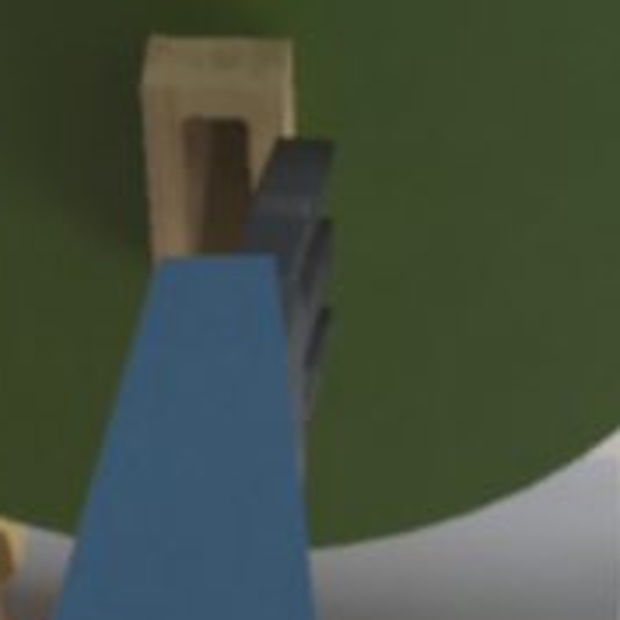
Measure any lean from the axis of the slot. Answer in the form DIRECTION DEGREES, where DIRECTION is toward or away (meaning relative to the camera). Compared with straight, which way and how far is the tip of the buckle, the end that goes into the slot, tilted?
away 10

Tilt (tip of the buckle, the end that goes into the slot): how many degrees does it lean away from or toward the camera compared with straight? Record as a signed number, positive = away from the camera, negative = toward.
10°

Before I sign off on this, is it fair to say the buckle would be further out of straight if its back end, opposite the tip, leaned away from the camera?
No

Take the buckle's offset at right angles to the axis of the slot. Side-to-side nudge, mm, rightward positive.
-6.3 mm

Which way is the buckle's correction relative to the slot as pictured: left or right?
Left

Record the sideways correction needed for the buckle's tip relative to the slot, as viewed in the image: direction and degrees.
Left, 7°

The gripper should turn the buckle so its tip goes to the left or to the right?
So the tip goes to the left.
